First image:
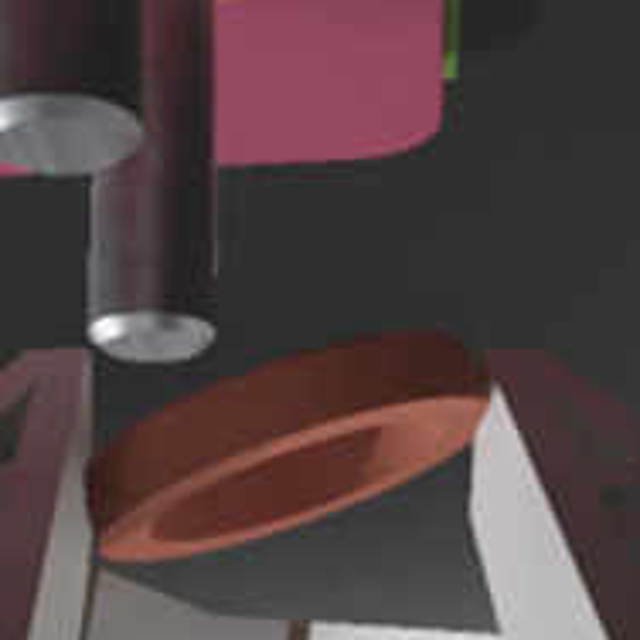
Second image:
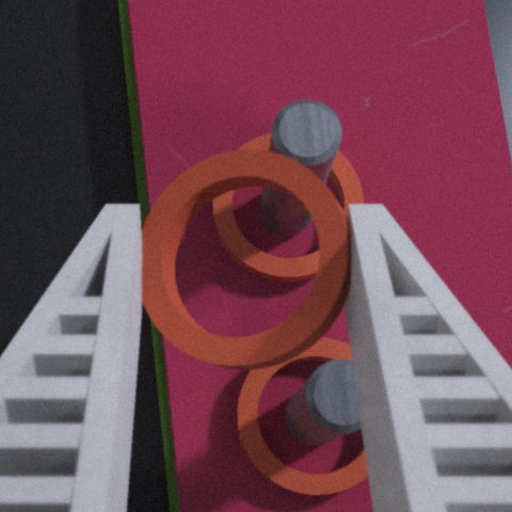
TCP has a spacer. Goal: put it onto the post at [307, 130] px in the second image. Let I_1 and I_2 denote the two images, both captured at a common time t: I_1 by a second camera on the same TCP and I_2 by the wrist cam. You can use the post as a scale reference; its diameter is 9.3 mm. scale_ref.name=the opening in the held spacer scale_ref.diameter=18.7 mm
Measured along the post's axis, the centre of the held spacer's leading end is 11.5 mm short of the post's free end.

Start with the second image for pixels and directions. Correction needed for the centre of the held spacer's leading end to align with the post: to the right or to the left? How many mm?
3.3 mm right
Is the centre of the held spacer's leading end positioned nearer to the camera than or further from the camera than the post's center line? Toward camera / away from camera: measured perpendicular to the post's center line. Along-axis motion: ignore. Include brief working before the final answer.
The second image: leading end at (249, 263), post at (307, 130)
The first image: leading end at (273, 418), post at (152, 346)
Let g be the gap along the axis, d the offset away from the second image's camera, and s the offset to the right in the second image
s ≈ -3.3 mm
In the second image it looks -16.5 mm out along the axis: 0.35 g + 0.94 d + 0.03 s = -16.5
In the first image it looks 4.3 mm out along the axis: 0.95 g + 0.31 d - 0.06 s = 4.3
Solving: g = 11.4 mm, d = -21.7 mm
Final answer: nearer
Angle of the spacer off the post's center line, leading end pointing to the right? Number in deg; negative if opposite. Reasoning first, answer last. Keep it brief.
Leading end at (249, 263)
10 mm back along its center line: (222, 244)
If it were straight, that would be at (252, 243)
The difference has a component of 29.4 px to the left
At about 9.32 px/mm, that's 29.4 / 9.32 = 3.2 mm
Its tail end leans asin(3.2 / 10) = 19° that way, so its leading end points to the right
Final answer: 19
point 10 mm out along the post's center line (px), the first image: (150, 477)
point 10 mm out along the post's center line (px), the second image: (315, 102)
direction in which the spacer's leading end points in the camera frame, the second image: [0.32, 0.19, 0.93]
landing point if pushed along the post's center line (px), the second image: (246, 282)
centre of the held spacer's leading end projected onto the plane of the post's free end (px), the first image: (271, 243)
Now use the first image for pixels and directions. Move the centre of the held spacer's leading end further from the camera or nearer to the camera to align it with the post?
further
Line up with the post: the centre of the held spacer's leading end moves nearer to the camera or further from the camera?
further
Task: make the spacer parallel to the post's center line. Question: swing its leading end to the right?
yes
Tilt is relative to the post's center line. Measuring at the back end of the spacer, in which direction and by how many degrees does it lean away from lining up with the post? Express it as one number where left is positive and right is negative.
-19°
